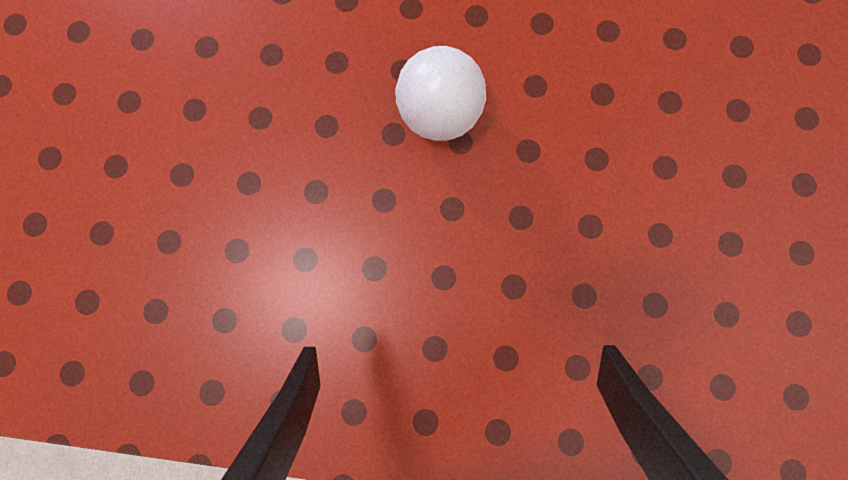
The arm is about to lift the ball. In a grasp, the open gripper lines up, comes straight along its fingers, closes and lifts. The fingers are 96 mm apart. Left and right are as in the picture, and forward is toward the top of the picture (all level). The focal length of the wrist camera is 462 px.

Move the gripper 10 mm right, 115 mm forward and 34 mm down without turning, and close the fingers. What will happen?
It's held firmly, and lifts cleanly.

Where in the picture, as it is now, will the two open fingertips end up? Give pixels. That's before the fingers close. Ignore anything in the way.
(366, 89) and (583, 87)

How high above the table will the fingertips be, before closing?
20 mm

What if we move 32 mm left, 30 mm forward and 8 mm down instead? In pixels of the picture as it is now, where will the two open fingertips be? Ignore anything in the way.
(238, 280) and (500, 279)
